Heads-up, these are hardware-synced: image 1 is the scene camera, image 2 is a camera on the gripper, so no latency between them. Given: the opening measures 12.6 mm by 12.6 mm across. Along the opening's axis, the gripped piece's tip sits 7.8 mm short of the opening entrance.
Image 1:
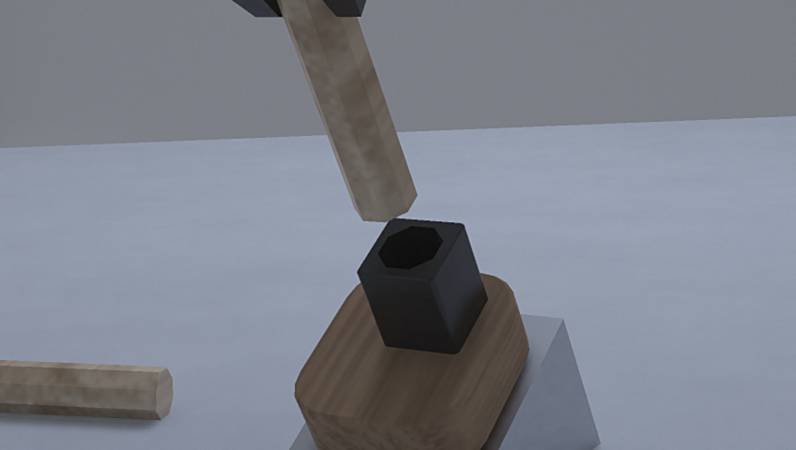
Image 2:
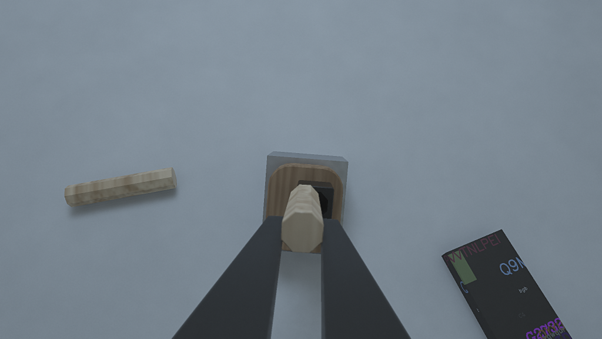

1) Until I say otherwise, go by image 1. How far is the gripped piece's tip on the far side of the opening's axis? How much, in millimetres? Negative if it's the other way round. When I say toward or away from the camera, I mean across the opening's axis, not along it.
6.1
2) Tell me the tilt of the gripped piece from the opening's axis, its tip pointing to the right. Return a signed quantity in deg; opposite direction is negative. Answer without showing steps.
0
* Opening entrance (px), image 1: (410,247)
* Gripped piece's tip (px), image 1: (386,202)
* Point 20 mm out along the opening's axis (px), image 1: (382,169)
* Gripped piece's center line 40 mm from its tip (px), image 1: (327,37)
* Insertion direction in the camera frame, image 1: [0.27, 0.76, 0.60]
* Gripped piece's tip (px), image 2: (304,198)
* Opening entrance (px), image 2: (314,204)
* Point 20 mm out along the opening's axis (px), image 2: (315,213)
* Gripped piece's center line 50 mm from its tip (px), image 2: (302,223)
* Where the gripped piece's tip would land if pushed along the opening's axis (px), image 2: (304,195)
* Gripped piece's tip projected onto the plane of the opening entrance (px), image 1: (396,232)
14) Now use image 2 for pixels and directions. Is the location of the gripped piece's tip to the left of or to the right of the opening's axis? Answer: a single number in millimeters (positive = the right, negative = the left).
-4.6
